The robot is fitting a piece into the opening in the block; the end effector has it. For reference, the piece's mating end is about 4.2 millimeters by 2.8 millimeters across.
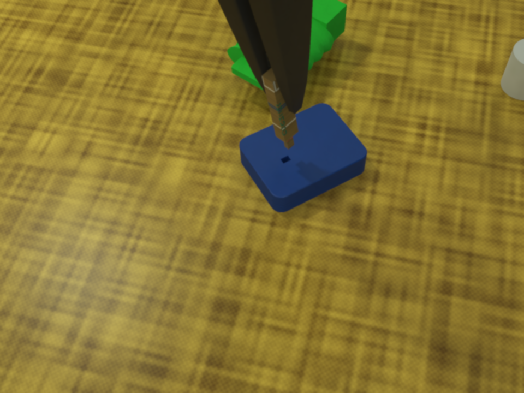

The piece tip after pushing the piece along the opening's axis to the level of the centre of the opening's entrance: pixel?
(289,157)
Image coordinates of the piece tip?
(289,145)
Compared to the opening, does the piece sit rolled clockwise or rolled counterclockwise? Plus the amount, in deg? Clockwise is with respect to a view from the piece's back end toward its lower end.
Unclear from this view: probably between 15° clockwise and 22° counterclockwise. I'd look again from closer, or from another side.
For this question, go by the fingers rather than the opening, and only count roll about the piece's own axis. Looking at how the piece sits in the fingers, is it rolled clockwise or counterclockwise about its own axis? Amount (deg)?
Can't tell exactly from this view: somewhere between 34° clockwise and 3° counterclockwise. A closer look or another angle would help.
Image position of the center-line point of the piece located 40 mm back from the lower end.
(278,93)
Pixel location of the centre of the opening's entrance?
(285,159)
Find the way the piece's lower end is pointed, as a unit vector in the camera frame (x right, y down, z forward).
[0.16, 0.55, 0.82]
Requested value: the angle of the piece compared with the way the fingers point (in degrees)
0°
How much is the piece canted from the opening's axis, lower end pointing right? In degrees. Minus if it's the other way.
+7
